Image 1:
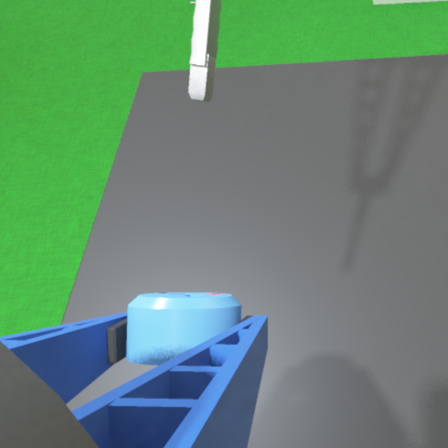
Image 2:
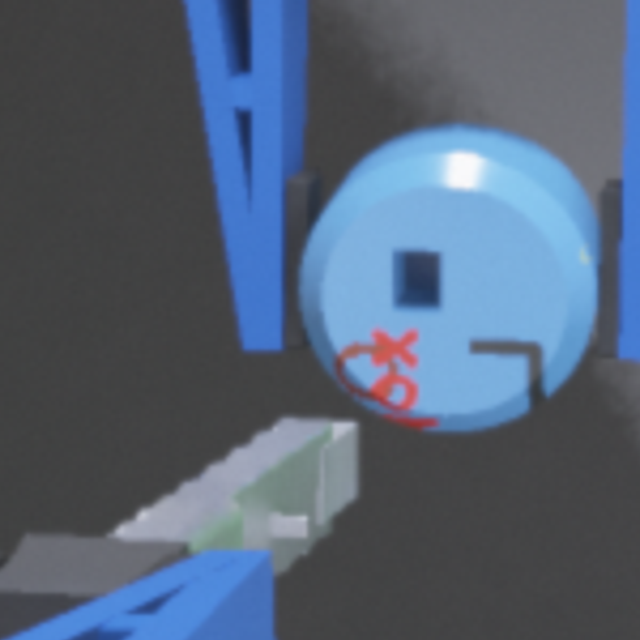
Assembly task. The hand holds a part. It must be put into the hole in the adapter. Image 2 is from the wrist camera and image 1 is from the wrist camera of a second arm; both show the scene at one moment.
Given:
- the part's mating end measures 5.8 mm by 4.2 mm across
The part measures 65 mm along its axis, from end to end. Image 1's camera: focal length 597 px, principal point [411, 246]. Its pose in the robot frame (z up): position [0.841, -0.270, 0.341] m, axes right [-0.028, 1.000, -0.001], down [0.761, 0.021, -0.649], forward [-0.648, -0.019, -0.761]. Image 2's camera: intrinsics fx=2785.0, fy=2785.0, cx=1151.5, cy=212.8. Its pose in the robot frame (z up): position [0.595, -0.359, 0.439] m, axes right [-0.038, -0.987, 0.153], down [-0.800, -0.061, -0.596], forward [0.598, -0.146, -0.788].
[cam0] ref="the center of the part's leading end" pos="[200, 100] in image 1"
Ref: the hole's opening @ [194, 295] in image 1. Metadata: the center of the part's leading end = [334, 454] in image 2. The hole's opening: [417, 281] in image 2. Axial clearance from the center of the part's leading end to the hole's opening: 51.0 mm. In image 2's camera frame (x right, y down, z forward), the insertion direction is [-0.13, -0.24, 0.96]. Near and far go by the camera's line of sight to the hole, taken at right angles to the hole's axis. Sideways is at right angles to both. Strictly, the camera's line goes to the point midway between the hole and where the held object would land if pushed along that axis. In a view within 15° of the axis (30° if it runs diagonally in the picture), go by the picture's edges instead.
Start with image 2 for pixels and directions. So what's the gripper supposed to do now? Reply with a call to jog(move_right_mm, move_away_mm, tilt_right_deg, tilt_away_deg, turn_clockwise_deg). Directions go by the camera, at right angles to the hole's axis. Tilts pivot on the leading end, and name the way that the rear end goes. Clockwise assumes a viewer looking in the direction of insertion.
jog(0.0, -0.1, 8, 4, 0)
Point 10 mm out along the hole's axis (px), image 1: [195, 257]
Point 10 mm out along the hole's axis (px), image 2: [403, 310]
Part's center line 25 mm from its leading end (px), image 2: [239, 526]
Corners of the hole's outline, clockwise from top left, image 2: [392, 249], [442, 251], [442, 313], [392, 312]
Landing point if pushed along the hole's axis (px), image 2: [417, 282]
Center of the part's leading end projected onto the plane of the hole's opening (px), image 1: [194, 295]
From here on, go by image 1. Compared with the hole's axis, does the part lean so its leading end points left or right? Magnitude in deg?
Left, 3°
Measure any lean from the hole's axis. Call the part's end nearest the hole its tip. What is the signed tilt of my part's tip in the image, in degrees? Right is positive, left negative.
-3°
